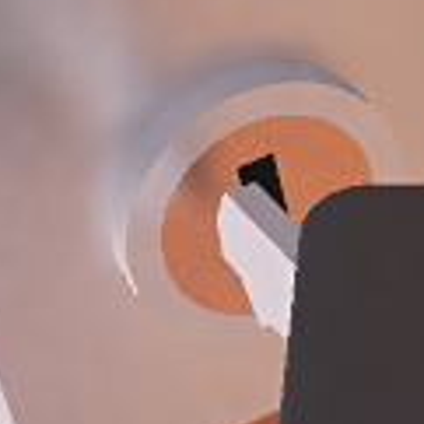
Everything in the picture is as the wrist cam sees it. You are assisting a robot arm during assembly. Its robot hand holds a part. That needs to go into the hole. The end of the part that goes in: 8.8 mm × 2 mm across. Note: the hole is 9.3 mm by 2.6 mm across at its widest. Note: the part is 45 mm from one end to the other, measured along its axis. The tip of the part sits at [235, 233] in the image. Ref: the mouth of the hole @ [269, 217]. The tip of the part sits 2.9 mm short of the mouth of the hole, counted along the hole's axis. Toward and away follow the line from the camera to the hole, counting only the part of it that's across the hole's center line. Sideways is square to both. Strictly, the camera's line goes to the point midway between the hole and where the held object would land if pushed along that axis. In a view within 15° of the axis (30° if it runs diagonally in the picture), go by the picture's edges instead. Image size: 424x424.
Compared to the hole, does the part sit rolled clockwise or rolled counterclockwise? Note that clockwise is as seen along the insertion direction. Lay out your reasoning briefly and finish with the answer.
Across its leading end, its midline runs from [220, 238] to [250, 228]
Matched to the hole, that would run from [220, 239] to [250, 226]
So it's rolled about 6° clockwise
Final answer: clockwise
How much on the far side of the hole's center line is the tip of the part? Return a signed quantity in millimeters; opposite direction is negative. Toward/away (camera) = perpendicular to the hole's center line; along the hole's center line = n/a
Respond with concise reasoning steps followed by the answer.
Leading end at [235, 233], hole at [269, 217]
Gap along the axis ≈ 2.9 mm
Pushed straight in, it lands at [217, 210]
Its miss has a component of 37.6 px to the near side
Scale that way ≈ 12.26 px/mm
Offset = 37.6 / 12.26 = 3.1 mm
Final answer: -3.1
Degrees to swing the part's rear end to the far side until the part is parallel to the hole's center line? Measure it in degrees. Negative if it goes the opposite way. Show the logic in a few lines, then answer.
Leading end at [235, 233]
10 mm back along its center line: [293, 295]
If it were straight, that would be at [300, 317]
The difference has a component of 19.3 px to the near side
At about 12.78 px/mm, that's 19.3 / 12.78 = 1.5 mm
Its rear end leans asin(1.5 / 10) = 9° that way, so its leading end points to the far side
Final answer: 9
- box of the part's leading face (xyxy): [216, 209, 253, 256]
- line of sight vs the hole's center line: 39 deg
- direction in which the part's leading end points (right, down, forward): [-0.43, -0.32, 0.84]
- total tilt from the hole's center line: 9 deg
